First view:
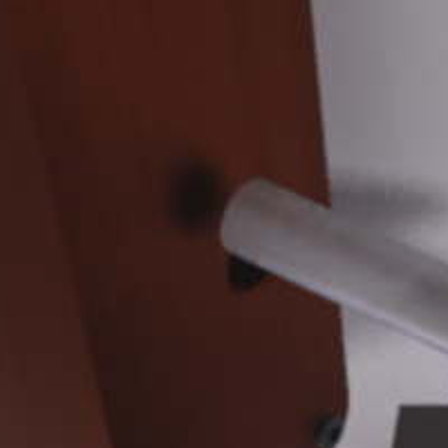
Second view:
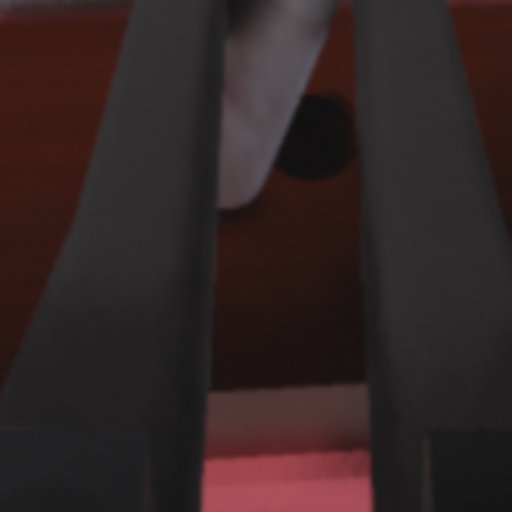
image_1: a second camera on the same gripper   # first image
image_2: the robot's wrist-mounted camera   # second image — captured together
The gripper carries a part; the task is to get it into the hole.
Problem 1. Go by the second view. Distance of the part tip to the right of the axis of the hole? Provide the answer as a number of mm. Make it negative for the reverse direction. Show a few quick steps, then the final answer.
Leading end at [222, 166], hole at [310, 132]
Gap along the axis ≈ 3.5 mm
Pushed straight in, it lands at [221, 178]
Its miss has a component of 82.6 px left
Scale that way ≈ 9.95 px/mm
Offset = 82.6 / 9.95 = 8.3 mm
Answer: -8.3
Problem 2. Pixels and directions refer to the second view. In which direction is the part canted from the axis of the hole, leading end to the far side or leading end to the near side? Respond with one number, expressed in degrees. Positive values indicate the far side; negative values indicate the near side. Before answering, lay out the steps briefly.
Leading end at [222, 166]
30 mm back along its center line: [272, 30]
If it were straight, that would be at [230, 43]
The difference has a component of 19.2 px to the far side
At about 10.97 px/mm, that's 19.2 / 10.97 = 1.8 mm
Its tail end leans asin(1.8 / 30) = 3° that way, so its leading end points to the near side
Answer: -3
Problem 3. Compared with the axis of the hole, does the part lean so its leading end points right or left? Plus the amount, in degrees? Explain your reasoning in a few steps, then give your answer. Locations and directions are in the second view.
Leading end at [222, 166]
30 mm back along its center line: [272, 30]
If it were straight, that would be at [230, 43]
The difference has a component of 40.2 px right
At about 11.98 px/mm, that's 40.2 / 11.98 = 3.4 mm
Its tail end leans asin(3.4 / 30) = 7° that way, so its leading end points left
Answer: 7 degrees left
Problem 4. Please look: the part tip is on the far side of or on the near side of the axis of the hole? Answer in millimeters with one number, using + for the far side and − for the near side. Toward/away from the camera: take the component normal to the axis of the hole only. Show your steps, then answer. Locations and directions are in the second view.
The second view: leading end at [222, 166], hole at [310, 132]
The first view: leading end at [246, 215], hole at [257, 255]
Let g be the gap along the axis, d the offset away from the second view's camera, and s the offset to the right in the second view
s ≈ -8.3 mm
In the second view it looks -4.8 mm out along the axis: 0.36 g + 0.93 d + 0.06 s = -4.8
In the first view it looks -2.7 mm out along the axis: 0.82 g + 0.48 d + 0.32 s = -2.7
Solving: g = 3.4 mm, d = -6.0 mm
Answer: -6.0
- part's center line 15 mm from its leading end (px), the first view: [361, 268]
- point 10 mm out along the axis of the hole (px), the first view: [327, 282]
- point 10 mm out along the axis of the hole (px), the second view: [317, 95]
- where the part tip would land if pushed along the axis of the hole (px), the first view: [221, 206]
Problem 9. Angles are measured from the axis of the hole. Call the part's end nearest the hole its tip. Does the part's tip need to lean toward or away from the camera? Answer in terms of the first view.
It needs to lean away from the camera.
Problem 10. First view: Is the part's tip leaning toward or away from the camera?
It's leaning toward the camera.
